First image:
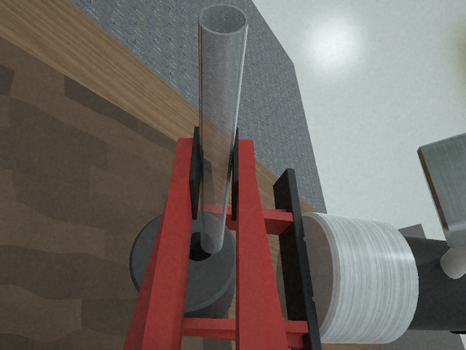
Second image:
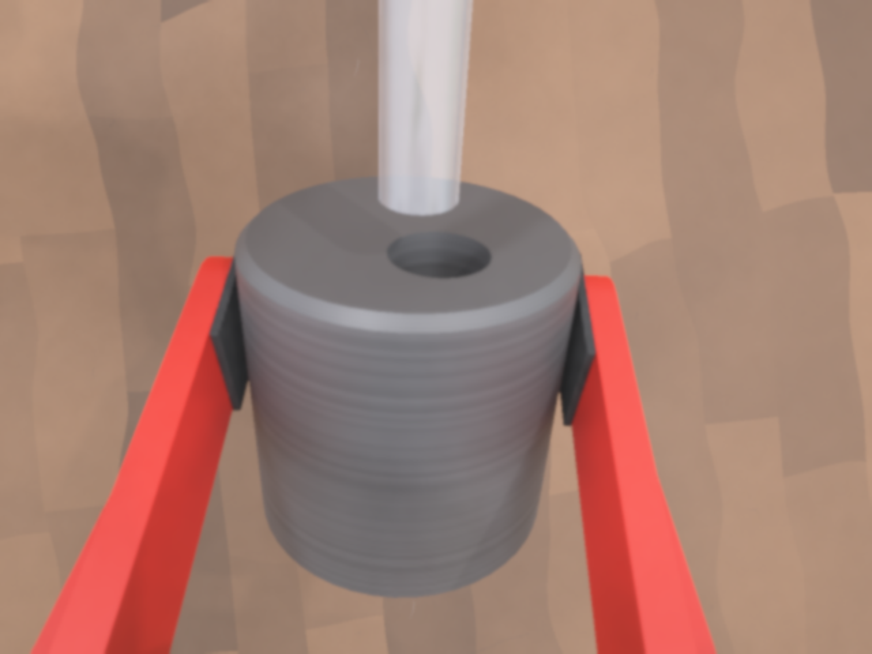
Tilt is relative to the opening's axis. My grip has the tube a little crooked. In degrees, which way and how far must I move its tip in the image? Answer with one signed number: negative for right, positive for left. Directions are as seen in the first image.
-2°
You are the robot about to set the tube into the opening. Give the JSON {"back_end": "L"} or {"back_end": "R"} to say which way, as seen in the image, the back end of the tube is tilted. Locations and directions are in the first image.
{"back_end": "R"}
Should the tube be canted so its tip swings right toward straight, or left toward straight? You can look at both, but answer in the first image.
Right
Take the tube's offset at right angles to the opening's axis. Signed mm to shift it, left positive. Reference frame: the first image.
6 mm
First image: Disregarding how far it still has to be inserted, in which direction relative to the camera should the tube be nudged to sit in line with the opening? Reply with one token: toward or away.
away
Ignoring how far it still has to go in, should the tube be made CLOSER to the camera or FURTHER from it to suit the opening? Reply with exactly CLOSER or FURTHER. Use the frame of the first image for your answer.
FURTHER
